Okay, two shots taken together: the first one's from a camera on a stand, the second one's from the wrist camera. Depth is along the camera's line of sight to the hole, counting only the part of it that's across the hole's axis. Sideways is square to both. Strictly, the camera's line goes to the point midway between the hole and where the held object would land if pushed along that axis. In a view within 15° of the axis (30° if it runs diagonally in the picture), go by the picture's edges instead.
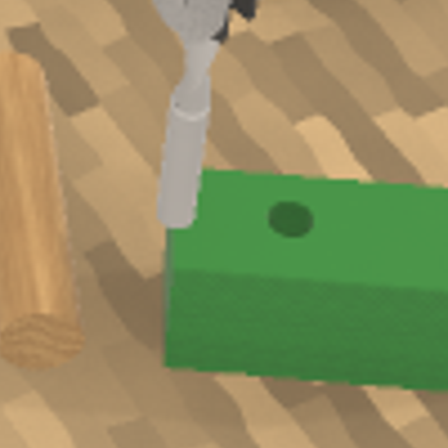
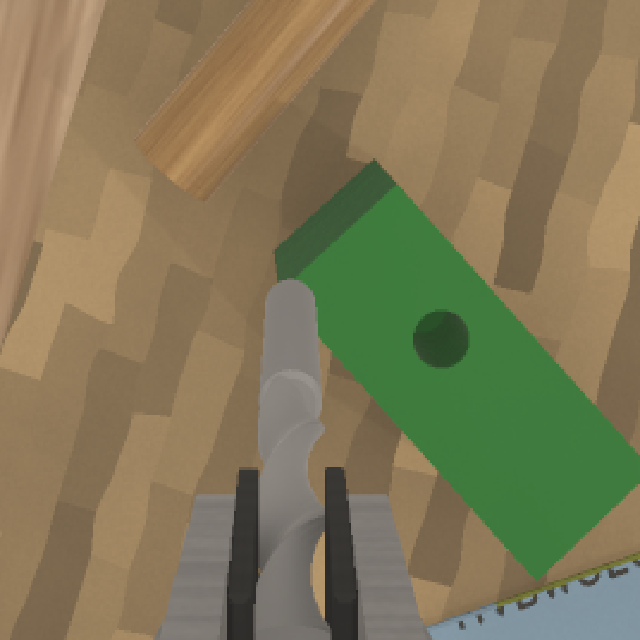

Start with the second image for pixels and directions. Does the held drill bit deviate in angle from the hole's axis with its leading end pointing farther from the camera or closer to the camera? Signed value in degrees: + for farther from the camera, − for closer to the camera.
-2.4

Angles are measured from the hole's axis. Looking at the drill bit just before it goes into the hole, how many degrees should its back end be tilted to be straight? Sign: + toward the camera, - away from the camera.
+2.4°

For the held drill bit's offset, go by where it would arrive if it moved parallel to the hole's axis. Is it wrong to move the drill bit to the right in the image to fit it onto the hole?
No

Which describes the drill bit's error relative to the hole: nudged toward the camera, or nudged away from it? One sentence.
It's nudged toward the camera.

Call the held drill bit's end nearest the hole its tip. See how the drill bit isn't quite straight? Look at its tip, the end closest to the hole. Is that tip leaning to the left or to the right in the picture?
Right

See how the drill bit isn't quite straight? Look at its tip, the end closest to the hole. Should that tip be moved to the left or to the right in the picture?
Left
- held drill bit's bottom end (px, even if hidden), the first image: [174, 215]
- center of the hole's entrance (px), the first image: [290, 219]
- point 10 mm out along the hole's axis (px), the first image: [295, 185]
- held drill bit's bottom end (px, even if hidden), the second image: [290, 302]
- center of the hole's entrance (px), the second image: [441, 339]
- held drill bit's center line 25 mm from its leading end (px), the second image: [290, 368]
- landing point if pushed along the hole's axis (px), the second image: [286, 281]
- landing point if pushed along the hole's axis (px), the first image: [170, 258]

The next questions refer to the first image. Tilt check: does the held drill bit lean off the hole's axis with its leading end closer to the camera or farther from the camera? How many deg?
4.1 deg farther

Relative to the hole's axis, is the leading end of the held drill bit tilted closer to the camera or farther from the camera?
farther
